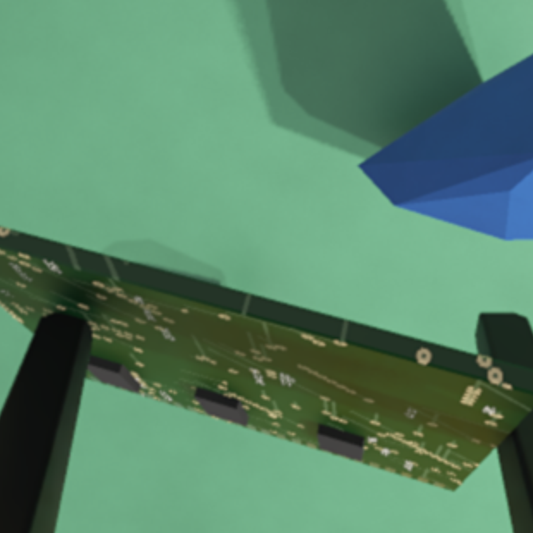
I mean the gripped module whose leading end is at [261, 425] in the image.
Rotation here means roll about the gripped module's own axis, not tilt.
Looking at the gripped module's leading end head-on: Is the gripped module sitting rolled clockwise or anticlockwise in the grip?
Anticlockwise

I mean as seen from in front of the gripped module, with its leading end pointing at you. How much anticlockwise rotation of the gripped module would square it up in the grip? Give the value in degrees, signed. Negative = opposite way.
-15
